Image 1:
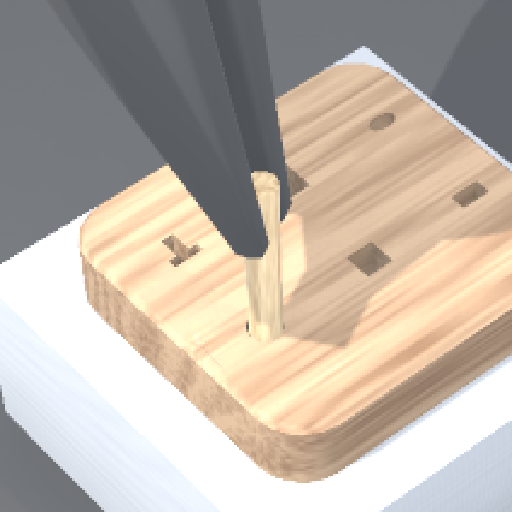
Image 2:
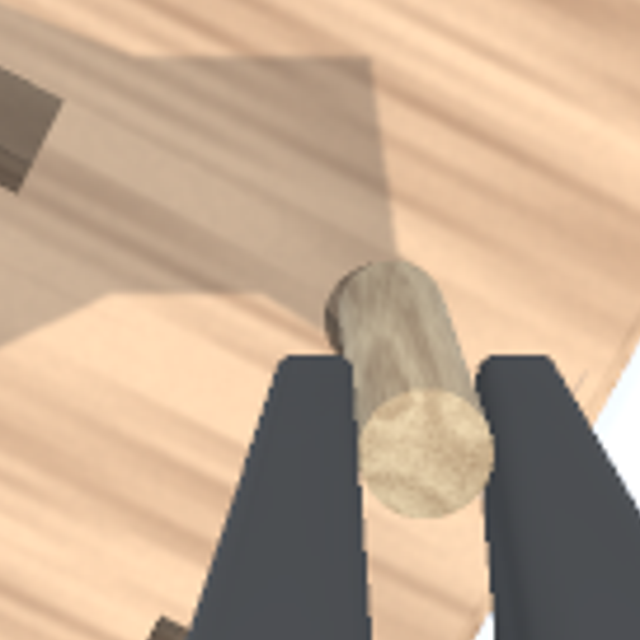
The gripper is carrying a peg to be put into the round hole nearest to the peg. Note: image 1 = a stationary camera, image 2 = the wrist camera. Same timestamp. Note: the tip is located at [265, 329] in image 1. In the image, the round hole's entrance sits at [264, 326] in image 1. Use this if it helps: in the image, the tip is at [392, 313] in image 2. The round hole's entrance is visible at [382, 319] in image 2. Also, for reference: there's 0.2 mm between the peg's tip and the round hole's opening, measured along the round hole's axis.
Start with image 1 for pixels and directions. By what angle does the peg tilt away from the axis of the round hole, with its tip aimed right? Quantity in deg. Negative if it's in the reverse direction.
0

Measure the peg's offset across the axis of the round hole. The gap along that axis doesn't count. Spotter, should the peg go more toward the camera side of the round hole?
No
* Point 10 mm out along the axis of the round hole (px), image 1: [263, 290]
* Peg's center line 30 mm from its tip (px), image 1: [261, 216]
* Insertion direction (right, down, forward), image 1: [0.00, 0.54, 0.84]
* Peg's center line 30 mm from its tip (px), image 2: [417, 420]
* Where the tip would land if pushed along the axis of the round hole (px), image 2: [392, 312]
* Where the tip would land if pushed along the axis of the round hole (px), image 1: [265, 329]
